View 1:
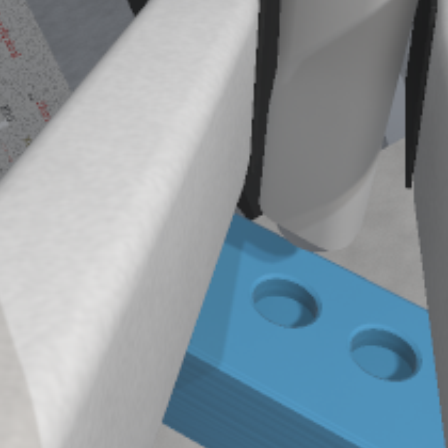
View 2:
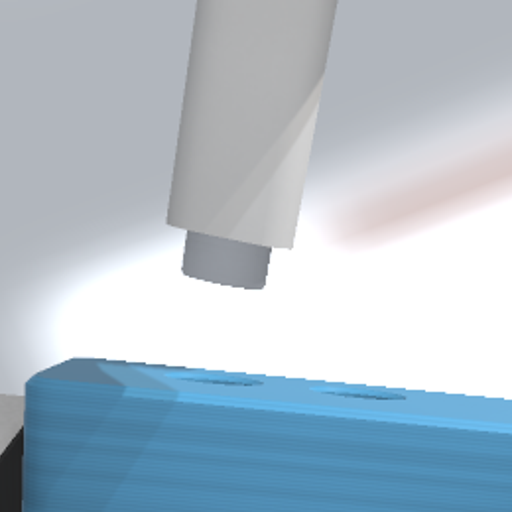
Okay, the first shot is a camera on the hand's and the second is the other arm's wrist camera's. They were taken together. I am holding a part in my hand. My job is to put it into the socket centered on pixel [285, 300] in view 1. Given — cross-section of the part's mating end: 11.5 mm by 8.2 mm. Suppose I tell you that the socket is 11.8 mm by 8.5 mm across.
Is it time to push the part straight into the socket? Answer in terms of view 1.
No. Tilt the part's back end 3° to the left and 7° away from the viewer, pivoting on its tip. Move the part 2.9 mm to the left and 6.1 mm toward the viewer. Then guide it straight in.
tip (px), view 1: [307, 228]
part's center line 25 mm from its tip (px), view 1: [322, 146]
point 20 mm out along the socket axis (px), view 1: [289, 229]
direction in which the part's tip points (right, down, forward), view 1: [-0.15, 0.61, 0.78]
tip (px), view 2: [222, 281]
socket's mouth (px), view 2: [213, 378]
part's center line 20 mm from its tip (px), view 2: [247, 125]
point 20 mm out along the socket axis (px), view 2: [224, 221]
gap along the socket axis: 12.4 mm
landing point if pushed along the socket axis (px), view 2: [216, 373]
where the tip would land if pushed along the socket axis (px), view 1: [304, 271]
